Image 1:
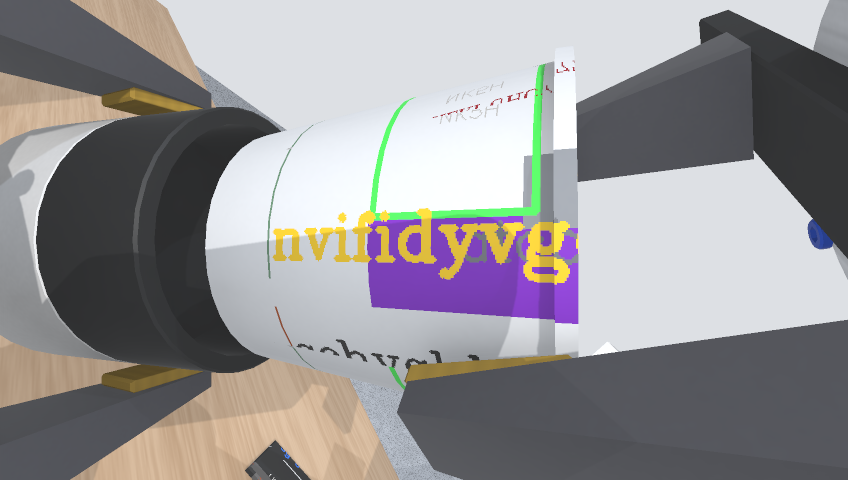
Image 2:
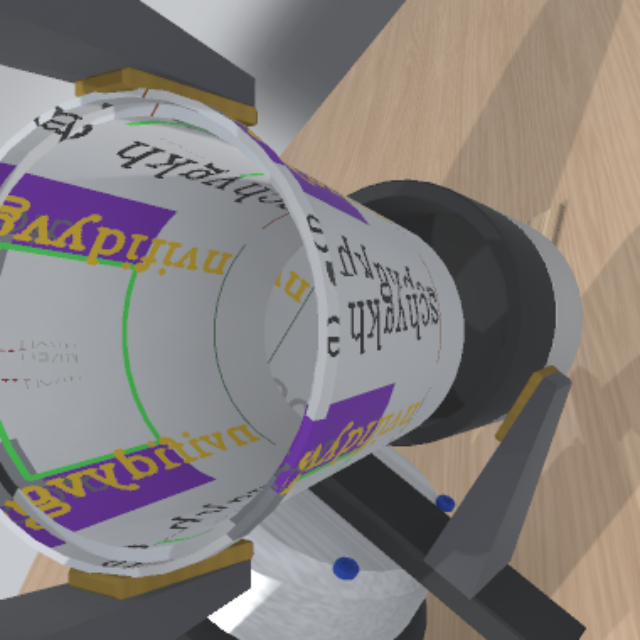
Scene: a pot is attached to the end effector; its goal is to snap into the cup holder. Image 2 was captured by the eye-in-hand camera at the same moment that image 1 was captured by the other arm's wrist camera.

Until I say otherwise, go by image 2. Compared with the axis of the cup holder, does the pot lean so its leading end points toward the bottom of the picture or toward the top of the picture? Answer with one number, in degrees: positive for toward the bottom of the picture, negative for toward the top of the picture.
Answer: -0.4

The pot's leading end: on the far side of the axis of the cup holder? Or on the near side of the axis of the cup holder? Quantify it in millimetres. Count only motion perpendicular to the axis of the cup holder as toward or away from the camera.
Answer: far side, 1.0 mm

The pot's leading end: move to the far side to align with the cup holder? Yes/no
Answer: no

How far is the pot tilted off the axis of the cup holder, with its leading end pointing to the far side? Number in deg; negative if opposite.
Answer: -0.8

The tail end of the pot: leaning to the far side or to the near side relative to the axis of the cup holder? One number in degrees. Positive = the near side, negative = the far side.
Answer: -0.8
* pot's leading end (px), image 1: (291, 246)
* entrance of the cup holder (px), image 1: (255, 239)
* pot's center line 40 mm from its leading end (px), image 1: (520, 245)
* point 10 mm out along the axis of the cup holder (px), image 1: (299, 239)
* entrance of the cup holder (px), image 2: (397, 312)
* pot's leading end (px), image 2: (359, 331)
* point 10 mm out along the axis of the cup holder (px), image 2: (368, 310)
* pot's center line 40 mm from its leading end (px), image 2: (169, 331)
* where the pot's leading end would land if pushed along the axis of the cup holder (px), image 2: (391, 331)
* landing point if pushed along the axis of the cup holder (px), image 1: (241, 245)
